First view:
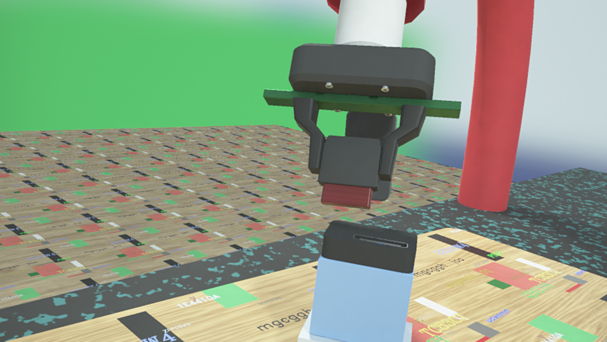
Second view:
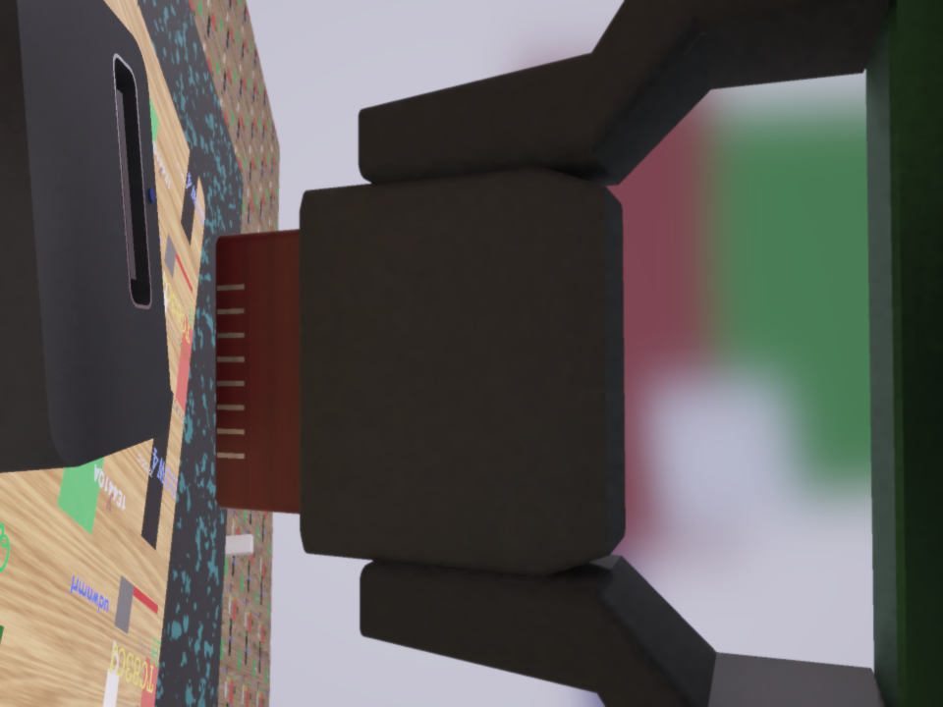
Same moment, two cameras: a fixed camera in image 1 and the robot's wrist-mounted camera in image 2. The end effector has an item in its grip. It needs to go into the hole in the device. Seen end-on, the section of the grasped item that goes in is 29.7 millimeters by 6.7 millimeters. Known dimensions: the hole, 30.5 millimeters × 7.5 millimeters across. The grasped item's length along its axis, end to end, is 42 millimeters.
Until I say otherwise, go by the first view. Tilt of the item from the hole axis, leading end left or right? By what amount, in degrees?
1° right
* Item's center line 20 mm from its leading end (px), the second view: (394, 370)
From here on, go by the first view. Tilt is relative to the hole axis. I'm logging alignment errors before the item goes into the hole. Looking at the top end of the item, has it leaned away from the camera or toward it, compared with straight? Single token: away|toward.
away
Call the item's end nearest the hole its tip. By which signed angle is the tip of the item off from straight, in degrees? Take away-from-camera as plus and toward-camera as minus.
-28°
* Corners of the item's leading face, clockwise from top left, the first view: (320, 201), (369, 207), (370, 209), (322, 204)
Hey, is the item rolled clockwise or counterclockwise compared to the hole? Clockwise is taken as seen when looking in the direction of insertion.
Clockwise
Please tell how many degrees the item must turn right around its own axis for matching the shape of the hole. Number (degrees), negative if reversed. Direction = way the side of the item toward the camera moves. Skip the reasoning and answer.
2
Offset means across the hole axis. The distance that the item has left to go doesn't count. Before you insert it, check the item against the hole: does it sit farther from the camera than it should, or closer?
Farther
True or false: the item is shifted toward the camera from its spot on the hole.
False
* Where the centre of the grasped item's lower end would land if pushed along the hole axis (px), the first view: (342, 227)
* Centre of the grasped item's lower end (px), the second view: (234, 371)
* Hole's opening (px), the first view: (380, 241)
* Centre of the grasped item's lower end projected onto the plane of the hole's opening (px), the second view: (106, 379)
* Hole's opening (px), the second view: (132, 185)
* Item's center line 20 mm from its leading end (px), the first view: (349, 174)
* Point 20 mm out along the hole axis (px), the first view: (385, 207)
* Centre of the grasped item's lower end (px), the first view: (345, 205)
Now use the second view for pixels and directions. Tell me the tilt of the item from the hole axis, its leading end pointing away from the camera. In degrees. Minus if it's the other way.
28
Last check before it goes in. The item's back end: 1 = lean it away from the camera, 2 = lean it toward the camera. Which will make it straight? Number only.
1
